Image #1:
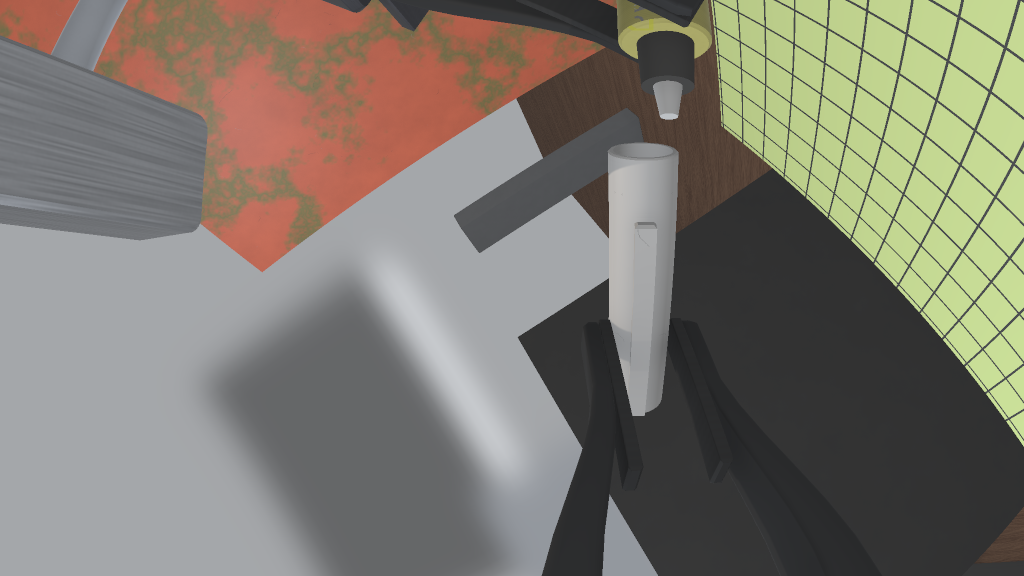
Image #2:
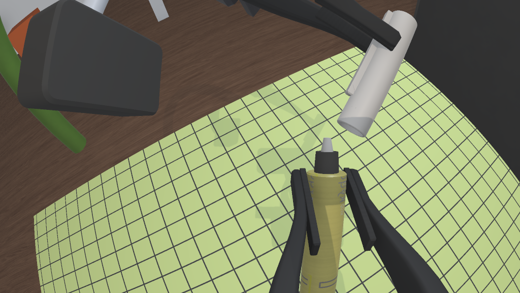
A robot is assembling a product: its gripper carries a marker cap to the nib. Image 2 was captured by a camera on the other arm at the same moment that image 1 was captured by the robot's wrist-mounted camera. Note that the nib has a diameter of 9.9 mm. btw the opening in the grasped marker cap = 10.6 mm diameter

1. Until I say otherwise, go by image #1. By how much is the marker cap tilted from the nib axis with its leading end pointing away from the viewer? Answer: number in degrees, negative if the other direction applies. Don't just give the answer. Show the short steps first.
If it were straight, the marker cap would be seen about 73° from end-on
It's seen about 104° from end-on
Its rear end leans 104 - 73 = 31° away from the viewer, so its leading end points toward the viewer
So: -31
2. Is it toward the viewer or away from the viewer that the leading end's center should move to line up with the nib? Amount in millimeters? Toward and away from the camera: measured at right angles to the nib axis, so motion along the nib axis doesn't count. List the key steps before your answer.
Image #1: leading end at (643, 150), nib at (669, 116)
Image #2: leading end at (350, 129), nib at (327, 137)
Let g be the gap along the axis, d the offset away from image #1's camera, and s the offset to the right in image #1
s ≈ -4.5 mm
In image #1 it looks 5.9 mm out along the axis: 0.94 g + 0.35 d + 0.01 s = 5.9
In image #2 it looks 9.0 mm across the axis (right is positive): 0.95 d - 0.31 s = 9.0
Solving: g = 3.3 mm, d = 8.0 mm
So: 8.0 mm toward
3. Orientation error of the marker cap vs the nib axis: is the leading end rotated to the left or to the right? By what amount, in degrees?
1 degree right
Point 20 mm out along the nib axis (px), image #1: (670, 239)
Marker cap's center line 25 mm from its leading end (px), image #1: (641, 276)
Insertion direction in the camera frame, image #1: [0.04, -1.00, 0.01]
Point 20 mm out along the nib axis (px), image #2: (327, 86)
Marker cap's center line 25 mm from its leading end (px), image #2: (378, 75)
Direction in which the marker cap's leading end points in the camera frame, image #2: [-0.50, 0.86, 0.05]
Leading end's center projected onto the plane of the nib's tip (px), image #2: (350, 138)
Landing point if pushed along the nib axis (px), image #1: (642, 131)
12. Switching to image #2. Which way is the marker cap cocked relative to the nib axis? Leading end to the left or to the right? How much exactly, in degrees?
28 degrees left
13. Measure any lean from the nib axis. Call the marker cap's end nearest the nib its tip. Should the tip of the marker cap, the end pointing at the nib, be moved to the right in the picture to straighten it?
Yes
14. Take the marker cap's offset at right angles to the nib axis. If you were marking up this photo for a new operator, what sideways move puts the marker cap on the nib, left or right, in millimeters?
Left, 9.0 mm
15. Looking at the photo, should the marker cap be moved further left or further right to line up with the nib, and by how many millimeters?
Further left, 9.0 mm
